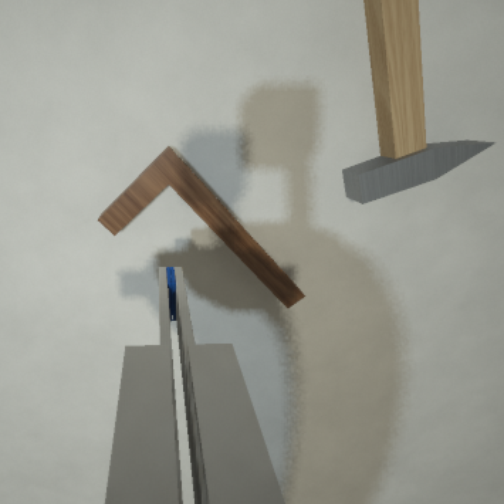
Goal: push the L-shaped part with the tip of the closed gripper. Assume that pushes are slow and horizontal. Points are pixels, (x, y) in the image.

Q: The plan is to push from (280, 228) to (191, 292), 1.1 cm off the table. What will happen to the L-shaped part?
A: It slides, and turns clockwise by about 45° (seen from above).
